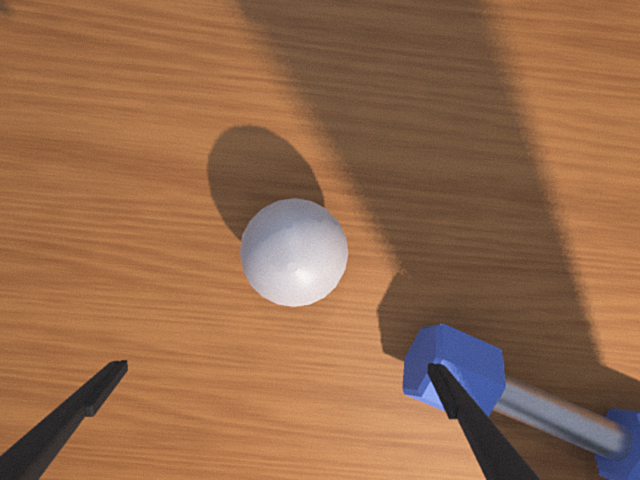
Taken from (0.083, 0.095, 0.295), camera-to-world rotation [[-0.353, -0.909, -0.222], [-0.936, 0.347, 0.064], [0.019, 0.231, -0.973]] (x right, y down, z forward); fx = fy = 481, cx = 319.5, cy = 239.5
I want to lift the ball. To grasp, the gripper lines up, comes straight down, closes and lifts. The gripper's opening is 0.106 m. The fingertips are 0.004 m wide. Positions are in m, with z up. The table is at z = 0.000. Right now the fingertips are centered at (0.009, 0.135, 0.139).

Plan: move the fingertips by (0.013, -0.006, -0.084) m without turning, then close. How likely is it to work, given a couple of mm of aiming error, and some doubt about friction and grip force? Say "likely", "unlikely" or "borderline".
unlikely

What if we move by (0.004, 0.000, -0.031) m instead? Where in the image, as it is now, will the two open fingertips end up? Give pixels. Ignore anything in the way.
(151, 321) and (407, 324)

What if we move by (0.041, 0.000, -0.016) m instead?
(94, 248) and (383, 252)
